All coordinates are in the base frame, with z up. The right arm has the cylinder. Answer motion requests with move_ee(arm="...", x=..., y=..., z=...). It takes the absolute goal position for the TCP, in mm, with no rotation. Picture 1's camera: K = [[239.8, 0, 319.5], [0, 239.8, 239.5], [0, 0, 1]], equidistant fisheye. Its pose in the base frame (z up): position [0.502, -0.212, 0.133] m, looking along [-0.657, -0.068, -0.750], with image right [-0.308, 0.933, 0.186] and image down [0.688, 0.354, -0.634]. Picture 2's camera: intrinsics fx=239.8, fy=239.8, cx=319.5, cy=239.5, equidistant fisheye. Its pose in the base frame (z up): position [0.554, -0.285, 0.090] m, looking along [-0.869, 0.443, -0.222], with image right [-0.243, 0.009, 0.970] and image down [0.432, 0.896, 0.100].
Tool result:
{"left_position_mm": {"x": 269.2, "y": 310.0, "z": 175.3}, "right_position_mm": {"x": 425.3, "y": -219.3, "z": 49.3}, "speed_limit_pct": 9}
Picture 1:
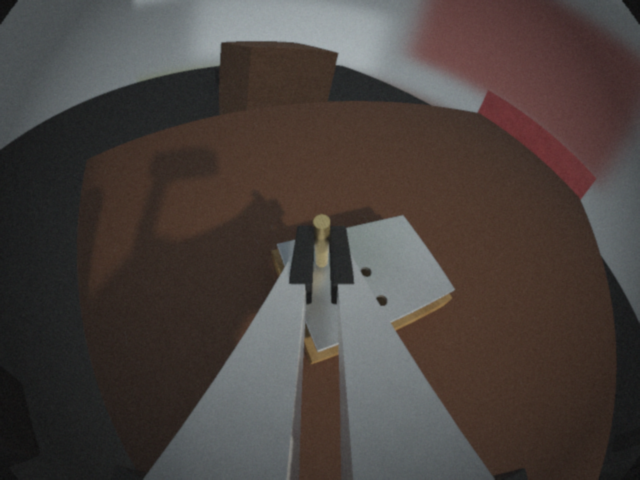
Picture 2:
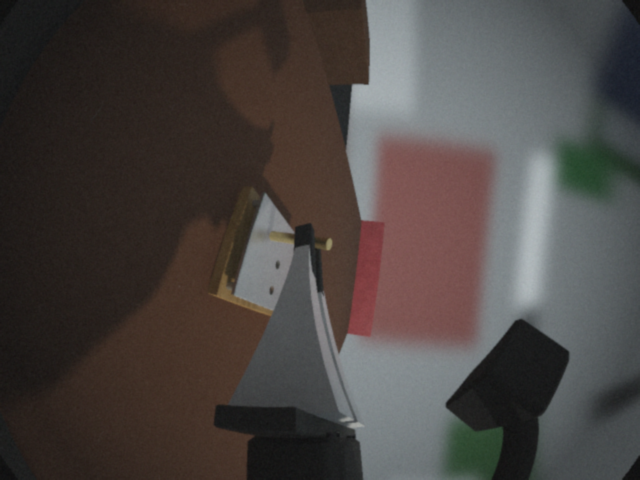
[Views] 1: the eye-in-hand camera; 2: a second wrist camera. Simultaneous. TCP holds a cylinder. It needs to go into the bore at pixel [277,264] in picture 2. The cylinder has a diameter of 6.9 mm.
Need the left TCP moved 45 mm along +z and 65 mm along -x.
move_ee(arm="left", x=204.2, y=310.0, z=220.3)
